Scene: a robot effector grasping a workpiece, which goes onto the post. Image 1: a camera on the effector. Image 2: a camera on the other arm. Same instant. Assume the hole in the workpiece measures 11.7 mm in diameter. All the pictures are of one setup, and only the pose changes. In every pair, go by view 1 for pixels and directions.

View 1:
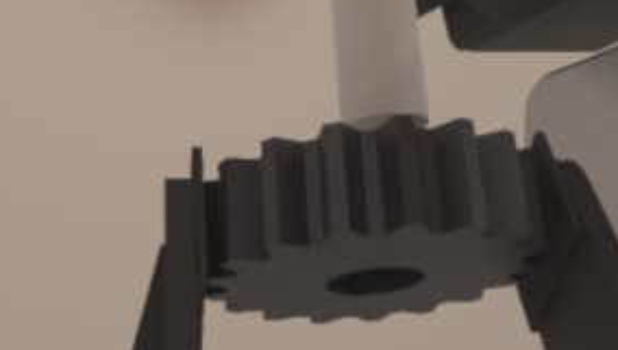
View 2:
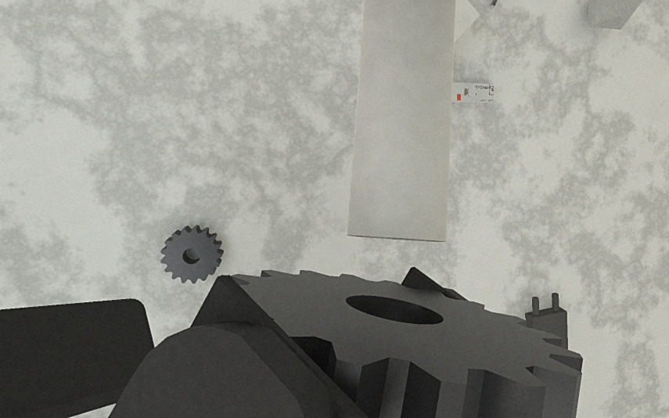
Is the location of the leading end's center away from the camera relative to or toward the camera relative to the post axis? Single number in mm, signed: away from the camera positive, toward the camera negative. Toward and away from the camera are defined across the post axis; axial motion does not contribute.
-1.9
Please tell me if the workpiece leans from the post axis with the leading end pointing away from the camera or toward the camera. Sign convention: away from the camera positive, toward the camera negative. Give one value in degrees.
8

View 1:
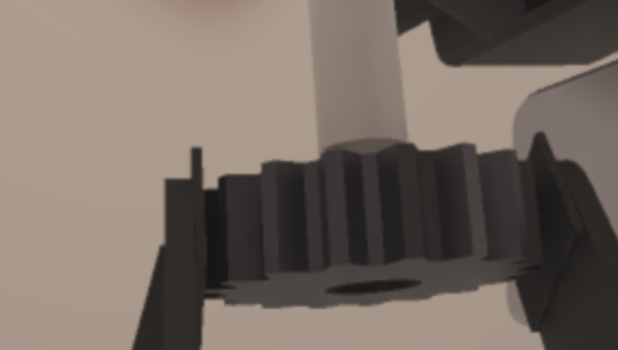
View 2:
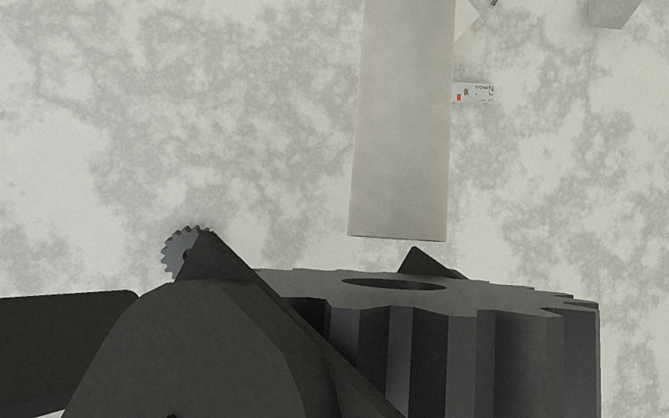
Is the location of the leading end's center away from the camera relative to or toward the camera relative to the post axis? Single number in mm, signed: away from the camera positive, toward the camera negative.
0.0
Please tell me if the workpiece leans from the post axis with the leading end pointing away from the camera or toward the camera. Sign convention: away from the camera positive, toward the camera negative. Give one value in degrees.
0

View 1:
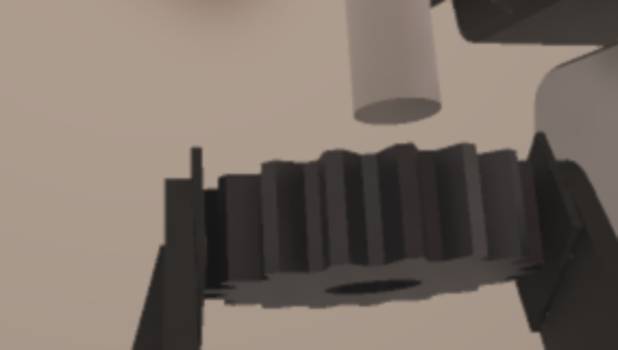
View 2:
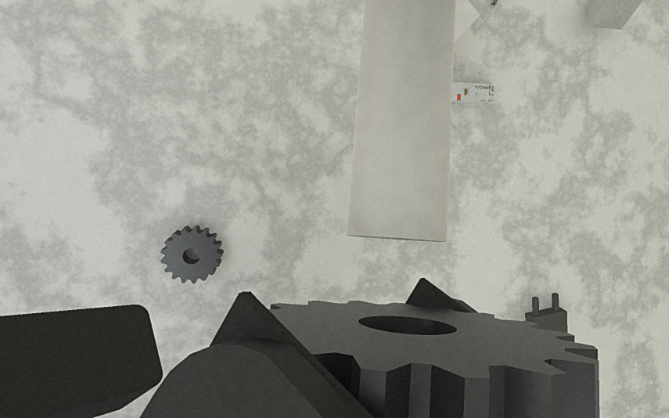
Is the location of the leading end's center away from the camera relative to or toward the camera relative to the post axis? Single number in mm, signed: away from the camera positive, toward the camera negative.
-1.1

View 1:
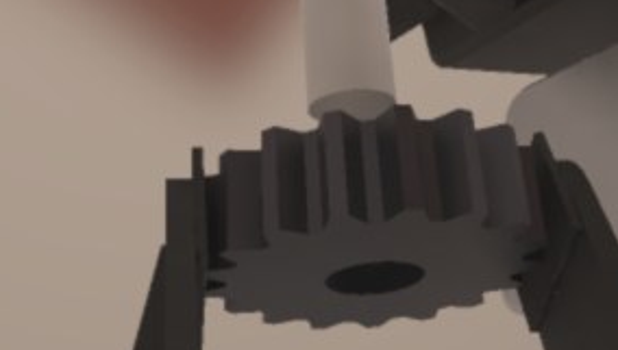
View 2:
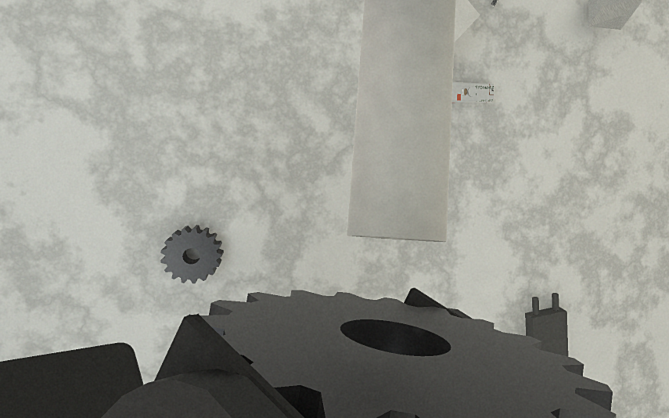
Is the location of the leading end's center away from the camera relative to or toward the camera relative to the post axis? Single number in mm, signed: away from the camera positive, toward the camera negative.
1.4
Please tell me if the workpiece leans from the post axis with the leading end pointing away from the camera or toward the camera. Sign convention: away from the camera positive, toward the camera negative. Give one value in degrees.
6

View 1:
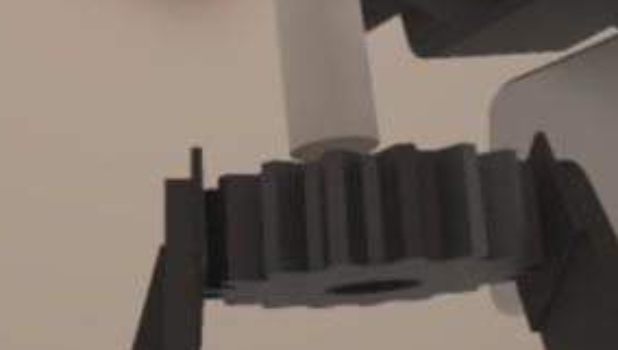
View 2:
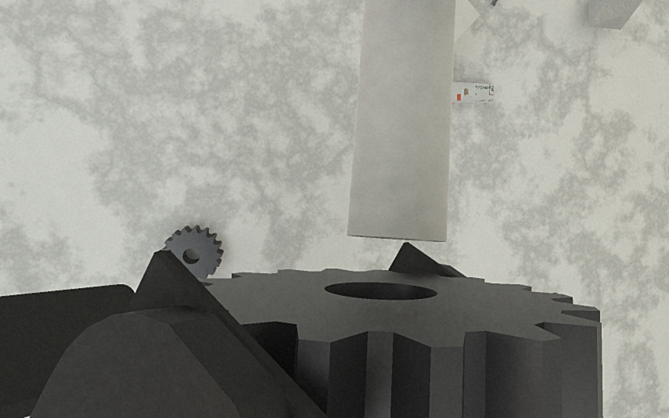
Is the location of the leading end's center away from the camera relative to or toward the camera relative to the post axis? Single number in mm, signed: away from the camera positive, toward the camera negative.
0.7

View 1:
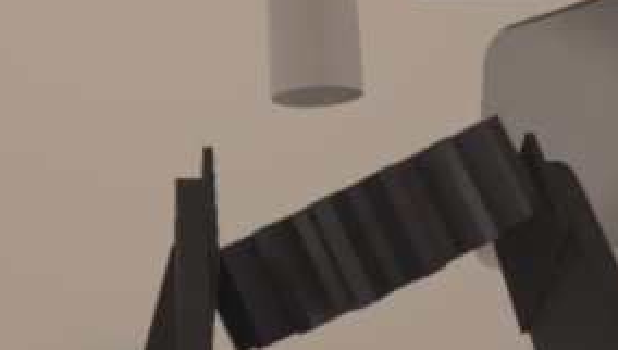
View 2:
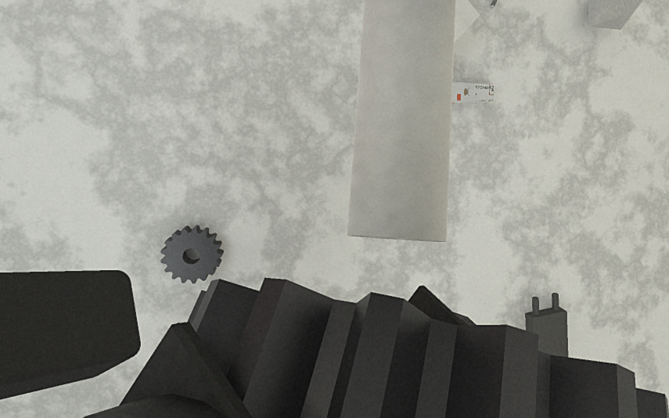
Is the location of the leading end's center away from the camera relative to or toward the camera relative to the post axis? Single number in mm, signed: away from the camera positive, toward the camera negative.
4.6
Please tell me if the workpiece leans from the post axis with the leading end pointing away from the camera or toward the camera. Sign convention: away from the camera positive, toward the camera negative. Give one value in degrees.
-5
